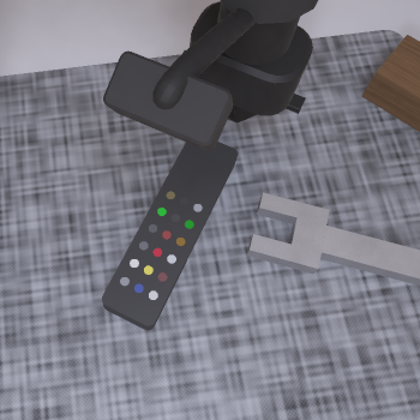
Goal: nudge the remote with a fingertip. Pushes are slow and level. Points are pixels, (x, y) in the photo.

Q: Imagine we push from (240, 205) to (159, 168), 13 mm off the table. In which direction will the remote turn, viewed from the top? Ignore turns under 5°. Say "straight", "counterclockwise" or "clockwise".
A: counterclockwise
